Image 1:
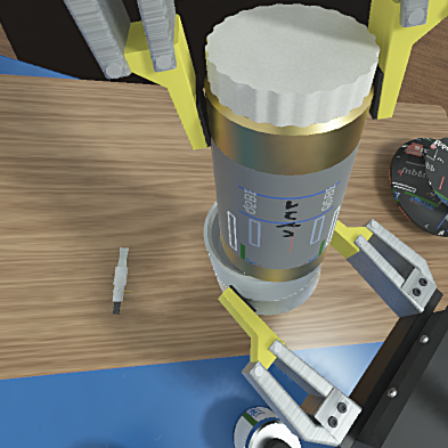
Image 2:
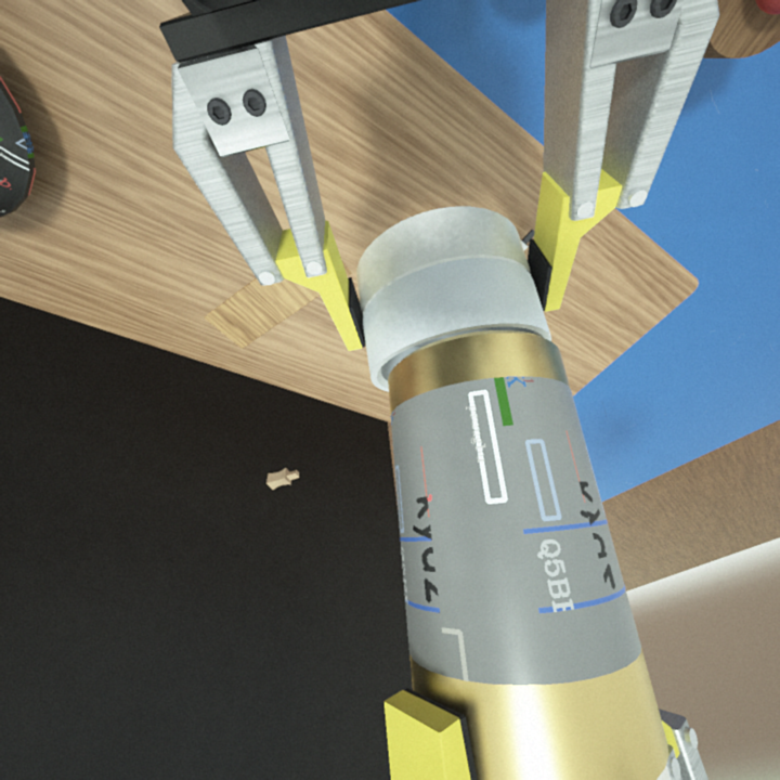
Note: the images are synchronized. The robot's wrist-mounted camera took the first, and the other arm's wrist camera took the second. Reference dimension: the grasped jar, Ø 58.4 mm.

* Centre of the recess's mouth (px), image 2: (459, 366)
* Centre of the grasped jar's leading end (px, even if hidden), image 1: (274, 233)
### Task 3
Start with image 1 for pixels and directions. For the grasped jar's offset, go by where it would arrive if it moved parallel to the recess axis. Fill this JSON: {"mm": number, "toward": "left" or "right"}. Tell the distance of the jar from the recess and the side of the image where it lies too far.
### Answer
{"mm": 6, "toward": "right"}
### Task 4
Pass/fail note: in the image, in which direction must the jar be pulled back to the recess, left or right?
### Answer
Left
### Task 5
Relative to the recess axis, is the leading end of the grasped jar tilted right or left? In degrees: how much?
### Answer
Left, 6°
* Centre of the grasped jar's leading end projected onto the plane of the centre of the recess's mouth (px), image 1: (275, 239)
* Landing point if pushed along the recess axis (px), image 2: (467, 354)
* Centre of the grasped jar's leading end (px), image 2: (470, 369)
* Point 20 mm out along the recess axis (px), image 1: (259, 204)
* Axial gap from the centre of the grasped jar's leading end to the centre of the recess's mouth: 6 mm
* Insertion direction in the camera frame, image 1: [0.13, 0.66, 0.74]
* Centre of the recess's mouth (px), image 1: (262, 225)
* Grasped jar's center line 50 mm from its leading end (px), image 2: (496, 521)
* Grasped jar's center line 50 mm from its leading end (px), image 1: (279, 171)
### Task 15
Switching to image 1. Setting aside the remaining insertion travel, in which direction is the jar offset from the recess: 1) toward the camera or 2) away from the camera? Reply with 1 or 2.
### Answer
1
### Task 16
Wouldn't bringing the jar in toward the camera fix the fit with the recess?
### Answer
No
